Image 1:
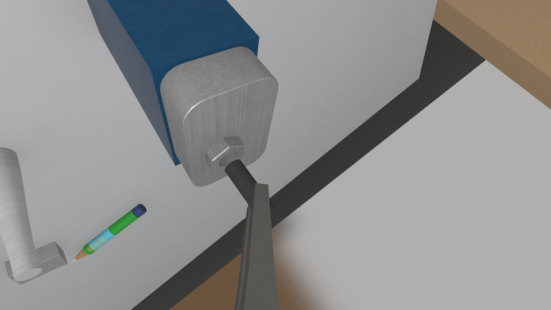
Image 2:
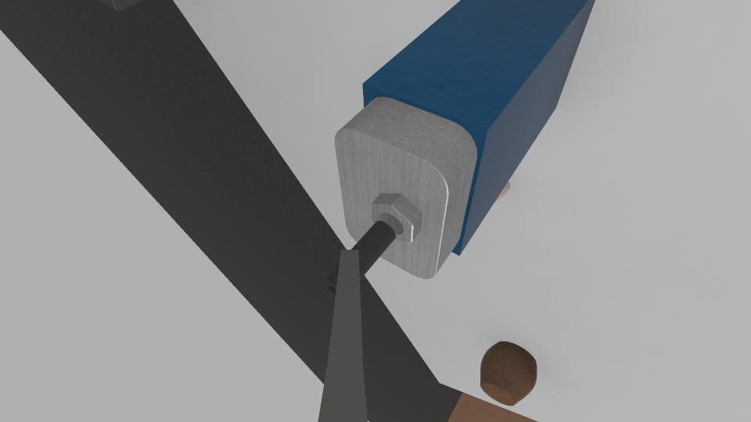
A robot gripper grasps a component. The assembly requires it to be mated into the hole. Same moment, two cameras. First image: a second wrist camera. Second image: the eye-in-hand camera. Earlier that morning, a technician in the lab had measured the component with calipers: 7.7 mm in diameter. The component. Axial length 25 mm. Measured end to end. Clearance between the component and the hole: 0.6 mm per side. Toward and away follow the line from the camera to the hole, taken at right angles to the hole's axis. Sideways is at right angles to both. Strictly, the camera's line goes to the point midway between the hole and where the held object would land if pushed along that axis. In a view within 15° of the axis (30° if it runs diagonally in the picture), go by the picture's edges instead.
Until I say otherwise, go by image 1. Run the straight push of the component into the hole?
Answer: Yes. It's lined up and straight, so push it straight in.
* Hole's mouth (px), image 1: (228, 159)
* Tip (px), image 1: (232, 165)
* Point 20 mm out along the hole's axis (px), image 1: (254, 198)
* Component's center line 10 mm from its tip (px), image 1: (246, 184)
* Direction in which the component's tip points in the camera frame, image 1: [-0.58, -0.72, 0.37]
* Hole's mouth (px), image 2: (391, 223)
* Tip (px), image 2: (385, 230)
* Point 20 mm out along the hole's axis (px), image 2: (352, 270)
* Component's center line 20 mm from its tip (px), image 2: (343, 277)
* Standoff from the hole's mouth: 3.4 mm
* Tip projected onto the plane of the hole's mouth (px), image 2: (391, 223)
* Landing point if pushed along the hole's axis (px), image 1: (228, 159)
